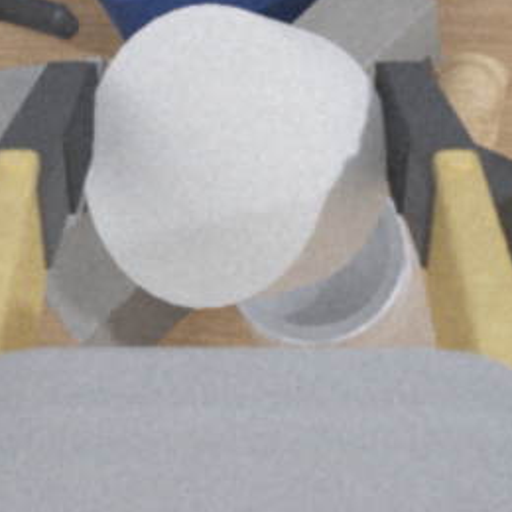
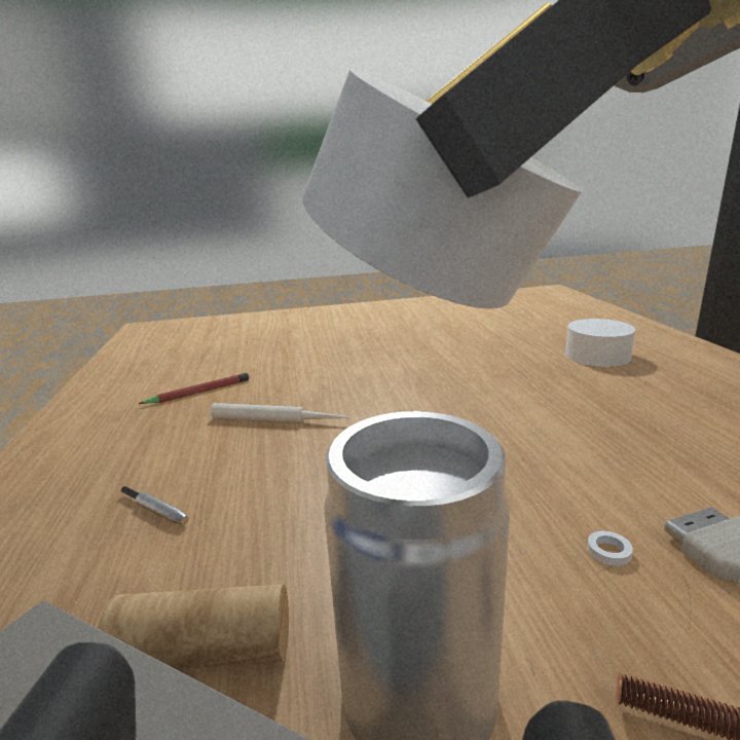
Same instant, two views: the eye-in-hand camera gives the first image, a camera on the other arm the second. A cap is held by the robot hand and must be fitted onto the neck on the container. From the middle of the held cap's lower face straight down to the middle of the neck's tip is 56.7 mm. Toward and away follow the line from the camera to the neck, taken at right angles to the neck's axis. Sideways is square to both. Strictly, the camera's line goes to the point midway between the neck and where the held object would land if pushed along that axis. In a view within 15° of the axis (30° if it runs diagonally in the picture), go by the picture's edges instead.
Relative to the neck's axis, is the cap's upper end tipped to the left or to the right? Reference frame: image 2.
right
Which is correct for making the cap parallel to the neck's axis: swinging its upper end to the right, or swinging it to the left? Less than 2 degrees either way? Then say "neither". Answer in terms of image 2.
left
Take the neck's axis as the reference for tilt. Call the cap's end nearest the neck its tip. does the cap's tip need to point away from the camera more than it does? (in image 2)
no
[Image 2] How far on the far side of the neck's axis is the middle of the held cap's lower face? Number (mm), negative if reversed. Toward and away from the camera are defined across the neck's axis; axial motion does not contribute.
0.3
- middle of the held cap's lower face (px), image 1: (269, 155)
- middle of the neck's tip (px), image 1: (312, 248)
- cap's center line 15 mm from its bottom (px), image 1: (232, 153)
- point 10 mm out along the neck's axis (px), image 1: (306, 234)
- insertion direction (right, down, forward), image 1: [0.24, 0.55, 0.80]
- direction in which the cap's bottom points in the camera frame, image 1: [0.53, 0.14, 0.83]
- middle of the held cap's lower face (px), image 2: (409, 244)
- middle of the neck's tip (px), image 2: (414, 449)
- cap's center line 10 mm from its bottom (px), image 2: (429, 205)
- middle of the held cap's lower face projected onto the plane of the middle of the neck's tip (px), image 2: (413, 448)
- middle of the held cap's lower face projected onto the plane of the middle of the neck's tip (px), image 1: (314, 248)
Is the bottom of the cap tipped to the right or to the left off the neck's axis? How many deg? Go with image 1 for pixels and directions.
26.1 degrees right
